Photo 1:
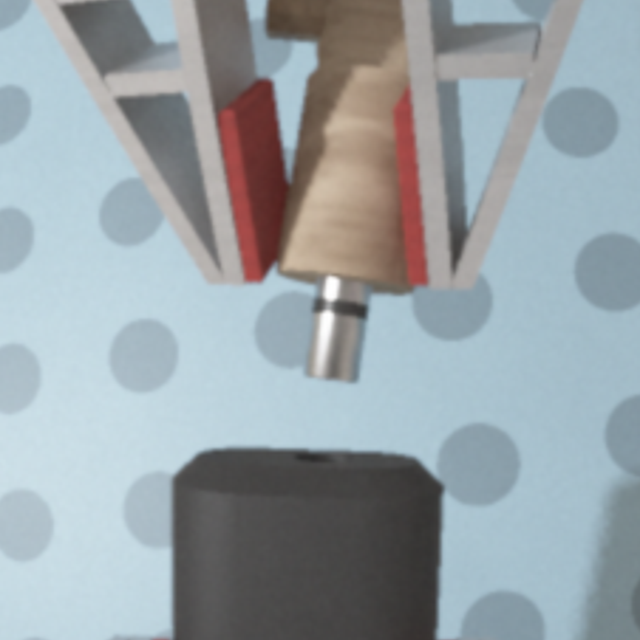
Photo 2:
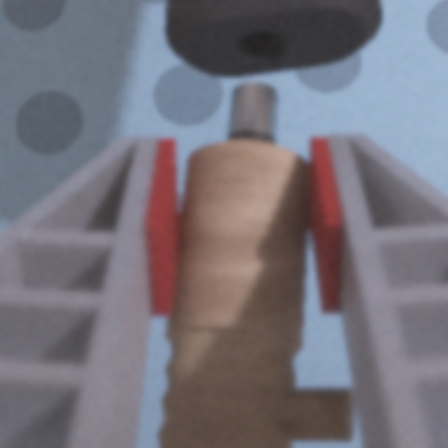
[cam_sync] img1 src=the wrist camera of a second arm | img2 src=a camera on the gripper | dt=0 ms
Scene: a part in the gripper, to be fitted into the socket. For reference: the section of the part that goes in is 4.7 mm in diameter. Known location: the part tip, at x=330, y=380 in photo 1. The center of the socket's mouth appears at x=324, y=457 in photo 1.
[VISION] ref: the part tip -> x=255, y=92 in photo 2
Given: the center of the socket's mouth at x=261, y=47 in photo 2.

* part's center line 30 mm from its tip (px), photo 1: x=380, y=39
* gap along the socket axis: 7 mm
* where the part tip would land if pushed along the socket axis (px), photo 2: x=254, y=40
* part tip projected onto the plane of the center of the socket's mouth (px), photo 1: x=328, y=460
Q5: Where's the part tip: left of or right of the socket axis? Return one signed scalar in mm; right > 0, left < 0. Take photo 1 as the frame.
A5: 0
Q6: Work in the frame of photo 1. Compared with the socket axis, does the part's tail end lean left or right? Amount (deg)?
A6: right, 7 degrees
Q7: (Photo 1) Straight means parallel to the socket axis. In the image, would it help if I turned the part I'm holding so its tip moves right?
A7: Yes
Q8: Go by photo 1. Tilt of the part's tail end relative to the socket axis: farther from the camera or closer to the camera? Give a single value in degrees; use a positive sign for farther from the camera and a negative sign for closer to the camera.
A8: 5
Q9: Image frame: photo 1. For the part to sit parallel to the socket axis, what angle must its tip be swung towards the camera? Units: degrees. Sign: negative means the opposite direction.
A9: -5
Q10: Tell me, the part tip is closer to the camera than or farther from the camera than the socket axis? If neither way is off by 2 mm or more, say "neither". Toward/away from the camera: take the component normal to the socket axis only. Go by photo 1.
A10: neither
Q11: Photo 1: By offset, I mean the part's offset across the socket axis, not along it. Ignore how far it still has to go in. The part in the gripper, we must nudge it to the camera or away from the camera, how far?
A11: Away from the camera, 1 mm.
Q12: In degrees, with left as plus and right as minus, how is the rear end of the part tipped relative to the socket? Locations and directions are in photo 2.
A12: +6°
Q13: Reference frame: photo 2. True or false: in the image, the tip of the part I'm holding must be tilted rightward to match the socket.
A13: False
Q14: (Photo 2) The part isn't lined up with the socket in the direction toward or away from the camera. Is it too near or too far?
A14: Too near
